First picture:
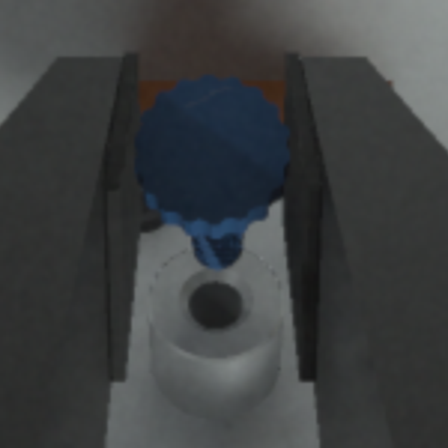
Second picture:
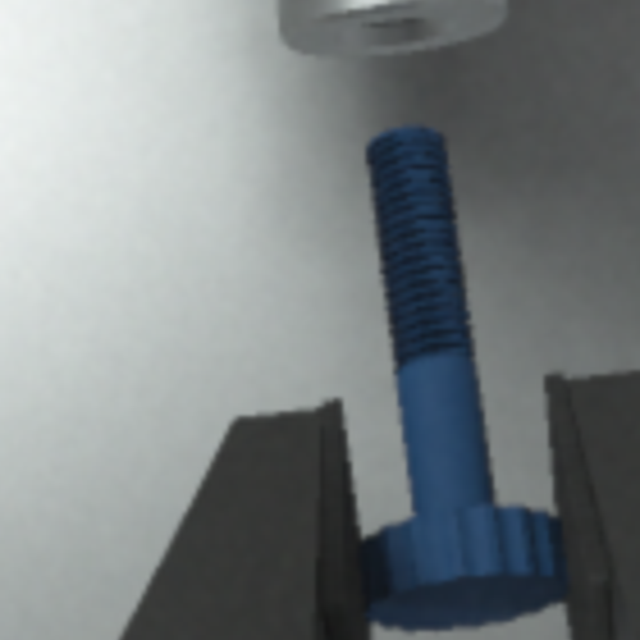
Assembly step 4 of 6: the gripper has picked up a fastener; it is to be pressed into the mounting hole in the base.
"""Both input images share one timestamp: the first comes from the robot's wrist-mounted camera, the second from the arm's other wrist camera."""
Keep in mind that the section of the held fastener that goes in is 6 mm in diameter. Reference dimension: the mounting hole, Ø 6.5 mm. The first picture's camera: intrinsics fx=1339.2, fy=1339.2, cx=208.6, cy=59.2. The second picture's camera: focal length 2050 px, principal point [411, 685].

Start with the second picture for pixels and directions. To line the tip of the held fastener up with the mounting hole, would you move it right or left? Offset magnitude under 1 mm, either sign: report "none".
none
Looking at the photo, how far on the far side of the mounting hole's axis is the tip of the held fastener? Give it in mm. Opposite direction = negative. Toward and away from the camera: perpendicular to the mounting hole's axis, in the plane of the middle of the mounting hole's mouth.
3
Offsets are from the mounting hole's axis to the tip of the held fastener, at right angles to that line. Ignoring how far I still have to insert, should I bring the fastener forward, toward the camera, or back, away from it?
I should bring it forward.
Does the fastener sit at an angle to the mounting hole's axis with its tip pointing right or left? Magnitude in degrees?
1° left
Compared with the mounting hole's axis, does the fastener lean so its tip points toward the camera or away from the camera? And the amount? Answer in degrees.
19° away
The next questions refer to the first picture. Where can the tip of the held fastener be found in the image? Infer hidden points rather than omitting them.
[217, 245]
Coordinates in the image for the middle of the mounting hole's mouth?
[216, 299]
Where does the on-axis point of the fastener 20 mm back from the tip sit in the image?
[214, 194]
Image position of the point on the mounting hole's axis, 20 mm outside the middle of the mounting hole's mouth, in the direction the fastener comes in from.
[216, 198]
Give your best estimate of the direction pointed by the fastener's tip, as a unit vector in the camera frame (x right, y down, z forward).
[0.02, 0.38, 0.92]
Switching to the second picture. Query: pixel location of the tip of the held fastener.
[405, 144]
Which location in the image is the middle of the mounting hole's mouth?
[395, 32]
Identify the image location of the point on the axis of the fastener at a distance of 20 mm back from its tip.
[440, 406]
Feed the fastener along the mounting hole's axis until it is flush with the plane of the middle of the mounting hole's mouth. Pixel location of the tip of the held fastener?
[393, 40]
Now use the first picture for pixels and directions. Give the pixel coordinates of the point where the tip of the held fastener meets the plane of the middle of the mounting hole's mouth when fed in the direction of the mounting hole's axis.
[217, 280]
